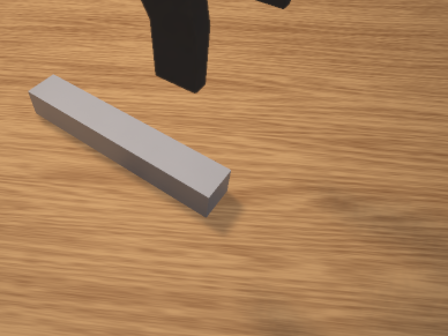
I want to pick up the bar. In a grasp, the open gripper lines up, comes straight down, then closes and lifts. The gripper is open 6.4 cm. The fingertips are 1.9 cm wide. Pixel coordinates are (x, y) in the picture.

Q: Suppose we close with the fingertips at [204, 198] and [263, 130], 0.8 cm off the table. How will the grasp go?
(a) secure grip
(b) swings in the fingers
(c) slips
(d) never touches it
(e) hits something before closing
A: e
